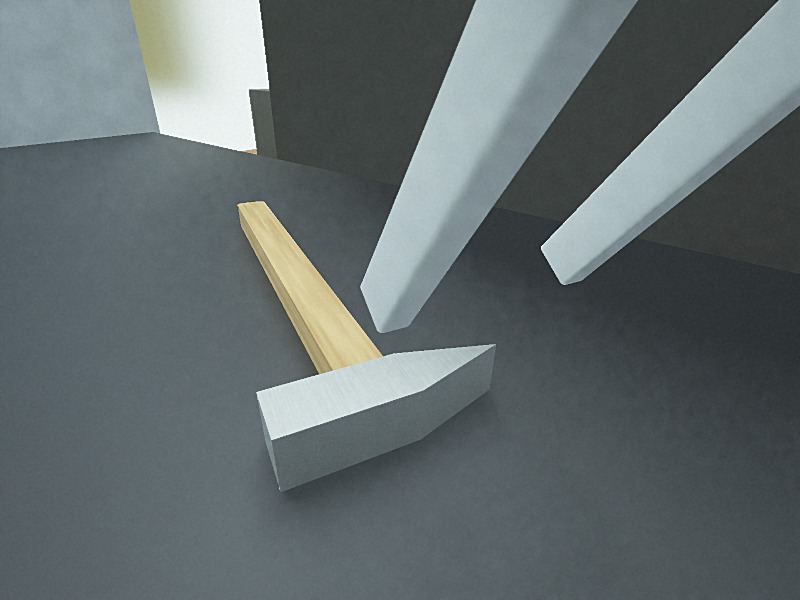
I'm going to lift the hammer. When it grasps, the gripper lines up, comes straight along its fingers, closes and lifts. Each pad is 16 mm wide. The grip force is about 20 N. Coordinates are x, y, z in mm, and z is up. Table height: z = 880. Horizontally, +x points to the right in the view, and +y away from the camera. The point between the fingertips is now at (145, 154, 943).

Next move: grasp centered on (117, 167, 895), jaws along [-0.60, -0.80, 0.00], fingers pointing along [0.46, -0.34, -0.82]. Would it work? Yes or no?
No
